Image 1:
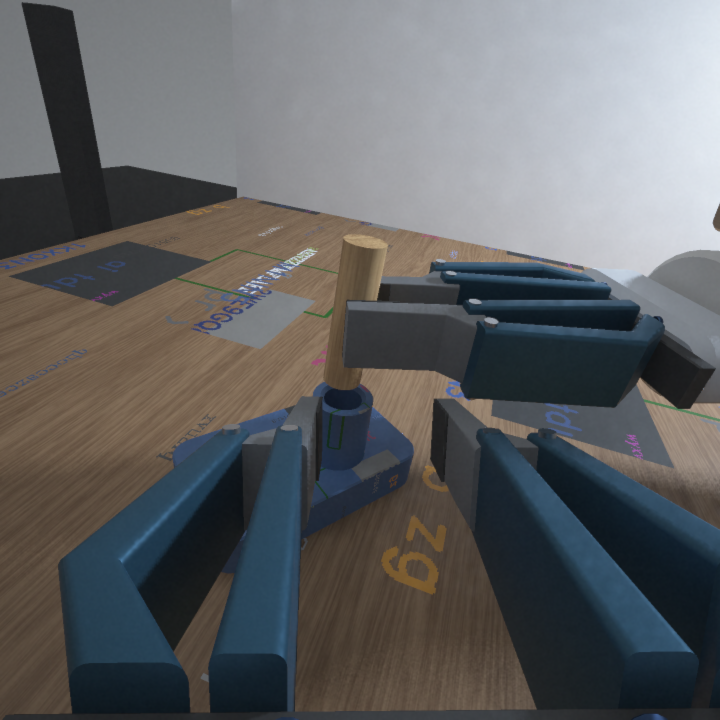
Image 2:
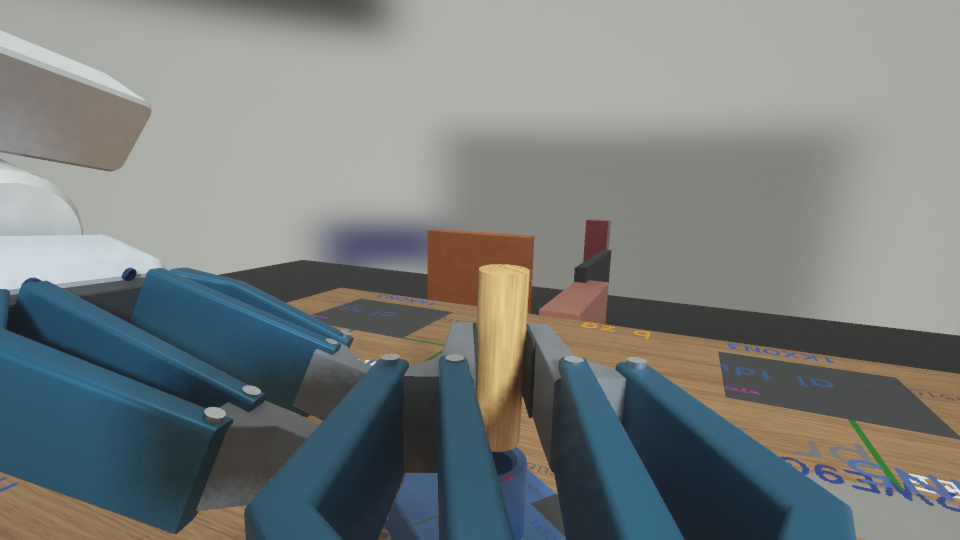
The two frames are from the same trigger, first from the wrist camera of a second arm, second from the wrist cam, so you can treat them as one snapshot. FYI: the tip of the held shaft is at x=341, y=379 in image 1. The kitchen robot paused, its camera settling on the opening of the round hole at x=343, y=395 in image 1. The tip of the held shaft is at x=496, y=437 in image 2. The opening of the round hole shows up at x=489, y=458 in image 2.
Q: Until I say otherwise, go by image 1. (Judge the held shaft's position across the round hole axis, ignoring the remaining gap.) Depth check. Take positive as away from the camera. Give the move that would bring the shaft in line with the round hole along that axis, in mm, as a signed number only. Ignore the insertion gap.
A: -2.1
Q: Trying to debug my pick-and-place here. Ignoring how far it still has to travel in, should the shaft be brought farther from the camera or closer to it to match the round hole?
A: Closer
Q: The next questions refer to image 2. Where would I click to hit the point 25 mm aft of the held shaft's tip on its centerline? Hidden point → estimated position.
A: x=499, y=370
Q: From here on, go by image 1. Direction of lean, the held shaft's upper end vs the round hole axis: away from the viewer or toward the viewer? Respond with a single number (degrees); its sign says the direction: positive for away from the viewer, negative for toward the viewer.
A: 0.6
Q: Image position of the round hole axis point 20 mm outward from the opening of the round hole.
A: x=348, y=355
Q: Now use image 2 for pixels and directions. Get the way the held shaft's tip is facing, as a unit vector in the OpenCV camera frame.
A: [-0.03, 0.97, 0.24]
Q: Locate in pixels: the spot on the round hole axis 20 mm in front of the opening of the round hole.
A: x=490, y=404
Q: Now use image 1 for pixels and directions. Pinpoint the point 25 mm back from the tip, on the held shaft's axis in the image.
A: x=350, y=326
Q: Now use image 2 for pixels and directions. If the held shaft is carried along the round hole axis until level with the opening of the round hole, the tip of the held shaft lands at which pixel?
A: x=495, y=456
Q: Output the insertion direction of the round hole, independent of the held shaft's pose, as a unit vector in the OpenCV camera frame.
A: [-0.03, 0.98, 0.20]
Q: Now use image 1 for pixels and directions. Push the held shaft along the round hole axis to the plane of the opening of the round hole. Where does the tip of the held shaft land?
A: x=340, y=392
